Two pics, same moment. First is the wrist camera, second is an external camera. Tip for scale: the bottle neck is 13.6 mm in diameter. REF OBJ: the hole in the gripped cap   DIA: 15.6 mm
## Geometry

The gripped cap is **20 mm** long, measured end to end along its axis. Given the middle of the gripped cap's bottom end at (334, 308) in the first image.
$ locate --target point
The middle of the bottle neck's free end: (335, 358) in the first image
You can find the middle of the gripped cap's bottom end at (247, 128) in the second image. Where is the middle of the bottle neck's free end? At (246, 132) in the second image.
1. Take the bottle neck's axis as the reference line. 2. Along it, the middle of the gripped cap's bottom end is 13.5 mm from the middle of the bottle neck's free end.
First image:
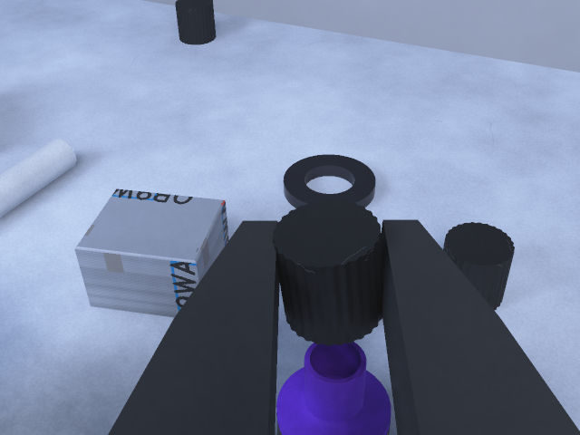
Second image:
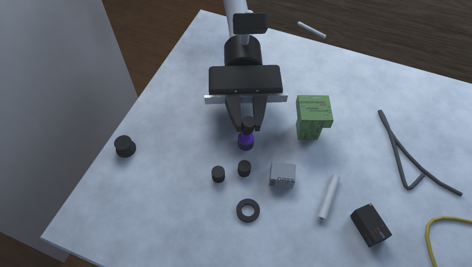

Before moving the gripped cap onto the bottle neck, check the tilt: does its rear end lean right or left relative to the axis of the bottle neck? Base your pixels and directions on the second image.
Right
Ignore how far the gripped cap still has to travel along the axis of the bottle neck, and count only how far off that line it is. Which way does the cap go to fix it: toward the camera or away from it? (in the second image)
Away from the camera, 2.0 mm.
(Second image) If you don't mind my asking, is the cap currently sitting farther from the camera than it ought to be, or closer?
closer
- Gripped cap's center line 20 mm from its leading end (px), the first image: (326, 233)
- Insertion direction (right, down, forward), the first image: [0.01, 0.79, 0.61]
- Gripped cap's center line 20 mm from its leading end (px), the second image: (249, 121)
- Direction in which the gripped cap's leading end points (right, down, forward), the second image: [-0.11, 0.52, 0.85]
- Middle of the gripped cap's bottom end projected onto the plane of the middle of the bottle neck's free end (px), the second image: (246, 133)
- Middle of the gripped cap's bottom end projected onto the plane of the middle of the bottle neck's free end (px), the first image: (332, 351)
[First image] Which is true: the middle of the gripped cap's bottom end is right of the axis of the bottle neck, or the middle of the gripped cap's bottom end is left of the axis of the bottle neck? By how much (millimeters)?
Left, 0.6 mm
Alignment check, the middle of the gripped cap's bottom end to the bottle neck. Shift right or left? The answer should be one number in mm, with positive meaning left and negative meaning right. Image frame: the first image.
-0.6
